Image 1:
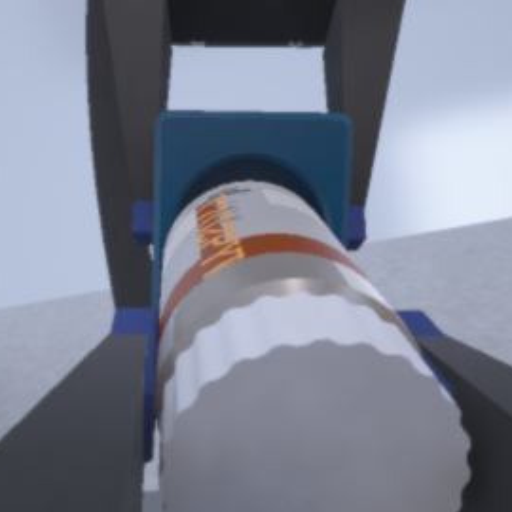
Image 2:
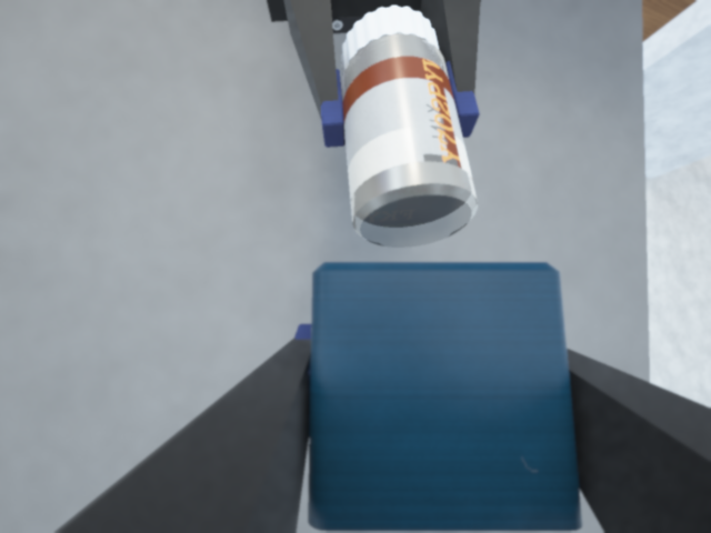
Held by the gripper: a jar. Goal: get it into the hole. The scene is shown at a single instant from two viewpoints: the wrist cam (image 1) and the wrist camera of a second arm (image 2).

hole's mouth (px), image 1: (250, 235)
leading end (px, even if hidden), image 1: (245, 259)
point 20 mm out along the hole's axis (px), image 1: (254, 245)
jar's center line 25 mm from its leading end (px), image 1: (260, 308)
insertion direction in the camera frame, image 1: [0.06, -0.09, 0.99]
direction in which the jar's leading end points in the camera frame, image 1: [-0.02, -0.30, 0.95]
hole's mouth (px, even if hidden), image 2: (412, 278)
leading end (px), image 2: (414, 224)
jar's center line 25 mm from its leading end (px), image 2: (403, 155)
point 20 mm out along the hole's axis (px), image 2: (411, 209)
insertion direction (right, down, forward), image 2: [0.00, 0.99, -0.15]
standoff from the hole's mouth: 16 mm
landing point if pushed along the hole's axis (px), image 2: (416, 280)
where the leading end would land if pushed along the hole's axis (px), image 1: (243, 249)
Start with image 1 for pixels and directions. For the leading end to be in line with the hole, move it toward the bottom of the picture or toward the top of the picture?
up
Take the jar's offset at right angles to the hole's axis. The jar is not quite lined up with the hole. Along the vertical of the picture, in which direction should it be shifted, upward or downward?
Upward
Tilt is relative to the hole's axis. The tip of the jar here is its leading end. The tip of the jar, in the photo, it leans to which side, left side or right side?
left
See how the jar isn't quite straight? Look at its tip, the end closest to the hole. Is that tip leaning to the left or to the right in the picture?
Left
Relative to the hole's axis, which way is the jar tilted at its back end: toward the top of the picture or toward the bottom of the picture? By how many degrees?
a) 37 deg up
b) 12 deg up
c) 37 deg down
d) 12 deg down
d
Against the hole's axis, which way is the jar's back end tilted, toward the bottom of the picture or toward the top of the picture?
down
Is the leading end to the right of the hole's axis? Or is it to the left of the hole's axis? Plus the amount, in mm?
2 mm left
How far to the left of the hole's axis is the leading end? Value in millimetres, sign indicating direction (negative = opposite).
2
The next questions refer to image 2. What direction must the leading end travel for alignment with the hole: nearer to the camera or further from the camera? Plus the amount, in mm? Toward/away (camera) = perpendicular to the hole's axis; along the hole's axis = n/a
4 mm nearer
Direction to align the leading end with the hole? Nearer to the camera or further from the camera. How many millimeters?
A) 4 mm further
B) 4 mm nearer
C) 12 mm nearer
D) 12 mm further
B
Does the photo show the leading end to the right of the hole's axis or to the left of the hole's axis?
right
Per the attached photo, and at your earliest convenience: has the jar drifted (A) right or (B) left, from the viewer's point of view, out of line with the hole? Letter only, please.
A
